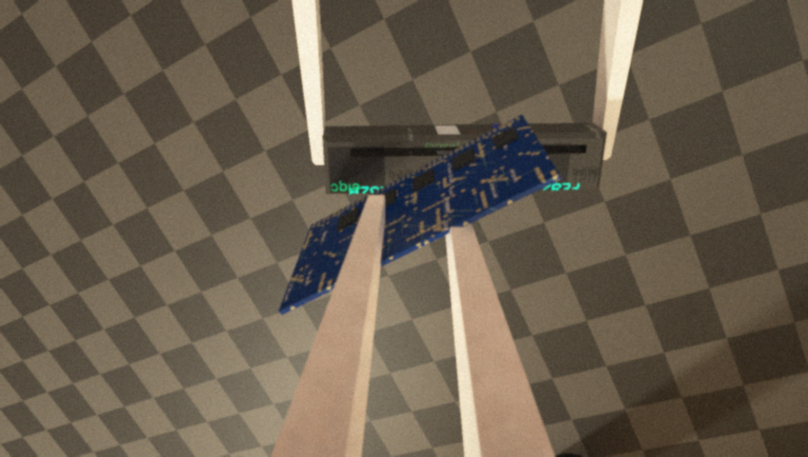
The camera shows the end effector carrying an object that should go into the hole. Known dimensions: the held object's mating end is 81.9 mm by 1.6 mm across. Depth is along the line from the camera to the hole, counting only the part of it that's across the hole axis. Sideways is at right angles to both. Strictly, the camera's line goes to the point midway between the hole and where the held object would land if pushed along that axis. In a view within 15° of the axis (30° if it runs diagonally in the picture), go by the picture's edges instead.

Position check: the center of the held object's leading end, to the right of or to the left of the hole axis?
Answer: left
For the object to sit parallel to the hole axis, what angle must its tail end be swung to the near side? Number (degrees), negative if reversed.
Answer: +1.2
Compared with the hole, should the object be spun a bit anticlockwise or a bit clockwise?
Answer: clockwise
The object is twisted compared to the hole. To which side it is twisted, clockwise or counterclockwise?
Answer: Counterclockwise
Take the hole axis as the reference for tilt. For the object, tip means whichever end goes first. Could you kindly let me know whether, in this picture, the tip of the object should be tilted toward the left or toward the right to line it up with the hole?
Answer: The tip should be tilted toward the left.
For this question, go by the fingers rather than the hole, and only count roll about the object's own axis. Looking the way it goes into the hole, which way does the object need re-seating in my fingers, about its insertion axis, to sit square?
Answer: Clockwise
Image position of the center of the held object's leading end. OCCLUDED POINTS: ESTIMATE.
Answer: [412, 173]
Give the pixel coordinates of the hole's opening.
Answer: [469, 150]
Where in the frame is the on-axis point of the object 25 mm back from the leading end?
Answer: [411, 203]
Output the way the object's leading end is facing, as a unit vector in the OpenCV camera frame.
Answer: [0.02, -0.45, 0.89]
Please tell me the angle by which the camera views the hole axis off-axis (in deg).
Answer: 18.6
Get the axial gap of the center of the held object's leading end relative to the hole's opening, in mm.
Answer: 8.9
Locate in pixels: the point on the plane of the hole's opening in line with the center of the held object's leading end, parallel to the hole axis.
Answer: [410, 165]
